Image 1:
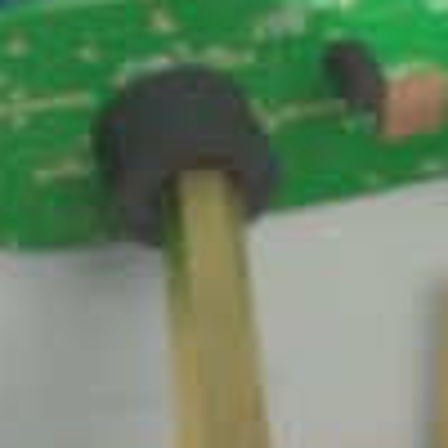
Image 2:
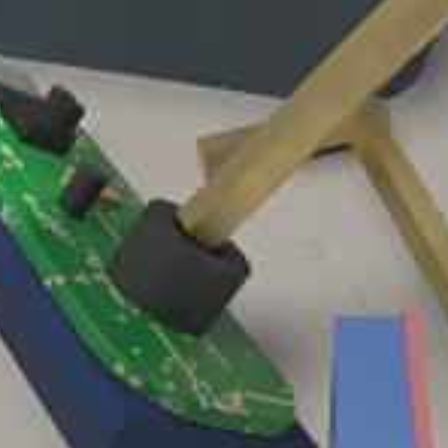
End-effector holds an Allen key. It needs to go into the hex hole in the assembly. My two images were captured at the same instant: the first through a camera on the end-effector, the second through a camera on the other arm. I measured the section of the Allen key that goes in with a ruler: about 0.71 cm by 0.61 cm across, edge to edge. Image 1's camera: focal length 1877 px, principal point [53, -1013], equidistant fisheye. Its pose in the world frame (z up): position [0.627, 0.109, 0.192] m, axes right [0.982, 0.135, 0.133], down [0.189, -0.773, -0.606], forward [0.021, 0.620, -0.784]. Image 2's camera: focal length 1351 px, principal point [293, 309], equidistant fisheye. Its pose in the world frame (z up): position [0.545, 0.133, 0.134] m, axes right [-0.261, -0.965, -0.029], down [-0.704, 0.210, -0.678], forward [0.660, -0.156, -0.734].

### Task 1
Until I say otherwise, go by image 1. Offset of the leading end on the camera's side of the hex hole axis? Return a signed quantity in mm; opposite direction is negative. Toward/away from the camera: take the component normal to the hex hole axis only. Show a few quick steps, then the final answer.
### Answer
Image 1: leading end at [199, 189], hex hole at [198, 193]
Image 2: leading end at [197, 230], hex hole at [200, 237]
Let g be the gap along the axis, d the offset away from image 1's camera, and s the offset to the right in image 1
s ≈ 0.3 mm
In image 1 it looks -0.3 mm out along the axis: 0.73 g + 0.68 d = -0.3
In image 2 it looks 0.5 mm out along the axis: 0.96 g + 0.25 d + 0.13 s = 0.5
Solving: g = 0.8 mm, d = -1.3 mm
Answer: 1.3
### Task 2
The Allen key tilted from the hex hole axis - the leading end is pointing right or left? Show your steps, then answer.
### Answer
Leading end at [199, 189]
20 mm back along its center line: [215, 351]
If it were straight, that would be at [265, 346]
The difference has a component of 48.7 px left
At about 12.64 px/mm, that's 48.7 / 12.64 = 3.9 mm
Its tail end leans asin(3.9 / 20) = 11° that way, so its leading end points right
Answer: right
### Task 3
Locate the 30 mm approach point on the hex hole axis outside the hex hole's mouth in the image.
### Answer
[300, 435]
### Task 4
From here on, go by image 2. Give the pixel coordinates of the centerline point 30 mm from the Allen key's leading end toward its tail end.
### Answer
[368, 58]
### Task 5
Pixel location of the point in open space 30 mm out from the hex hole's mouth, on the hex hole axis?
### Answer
[344, 37]
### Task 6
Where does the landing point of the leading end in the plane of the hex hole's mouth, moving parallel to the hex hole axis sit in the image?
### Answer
[193, 235]
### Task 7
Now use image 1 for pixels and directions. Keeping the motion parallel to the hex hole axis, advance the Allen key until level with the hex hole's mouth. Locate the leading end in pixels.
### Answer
[197, 184]
